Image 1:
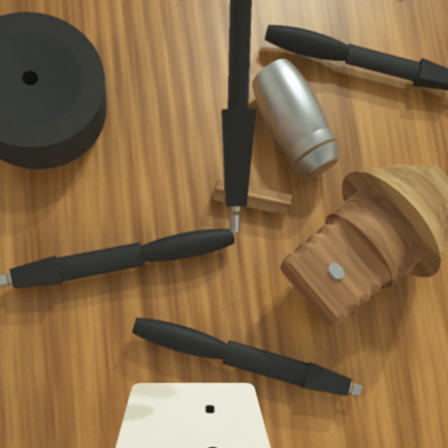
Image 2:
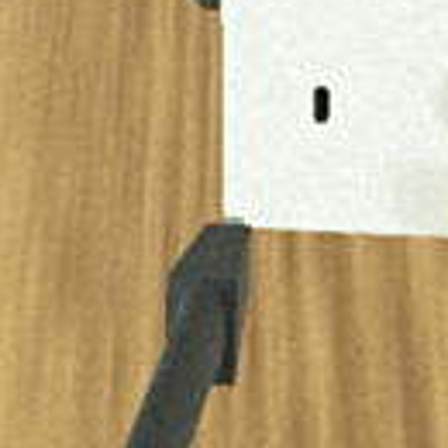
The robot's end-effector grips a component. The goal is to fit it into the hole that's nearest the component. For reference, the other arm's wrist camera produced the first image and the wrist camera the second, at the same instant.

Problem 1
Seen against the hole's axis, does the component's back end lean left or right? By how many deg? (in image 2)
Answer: Left, 1 deg

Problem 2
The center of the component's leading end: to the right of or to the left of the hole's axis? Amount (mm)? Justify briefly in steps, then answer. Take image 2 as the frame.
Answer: Tip at [235, 236], hole at [321, 104]
Gap along the axis ≈ 37.1 mm
Pushed straight in, it lands at [280, 97]
Its miss has a component of 41.1 px left
Scale that way ≈ 9.43 px/mm
Offset = 41.1 / 9.43 = 4.4 mm
Answer: Left, 4.4 mm

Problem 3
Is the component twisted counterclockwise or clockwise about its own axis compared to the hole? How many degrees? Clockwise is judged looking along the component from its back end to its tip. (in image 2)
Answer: Clockwise, 1 deg

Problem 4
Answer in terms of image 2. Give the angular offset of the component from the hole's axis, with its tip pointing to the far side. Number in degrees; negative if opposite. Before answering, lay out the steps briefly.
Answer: If it were straight, the component would be seen about 25° from end-on
It's seen about 22° from end-on
Its back end leans 25 - 22 = 3° to the near side, so its tip points to the far side
Answer: 3
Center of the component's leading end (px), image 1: [234, 230]
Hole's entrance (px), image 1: [209, 409]
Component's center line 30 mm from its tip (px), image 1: [239, 55]
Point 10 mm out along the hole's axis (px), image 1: [210, 364]
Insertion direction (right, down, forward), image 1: [0.00, 0.96, 0.28]
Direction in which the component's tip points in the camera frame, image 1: [0.00, 0.95, 0.33]
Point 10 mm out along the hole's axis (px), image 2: [312, 137]
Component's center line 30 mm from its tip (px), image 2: [184, 378]
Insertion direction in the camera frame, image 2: [0.19, -0.37, 0.91]
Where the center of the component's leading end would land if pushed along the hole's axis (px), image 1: [231, 410]
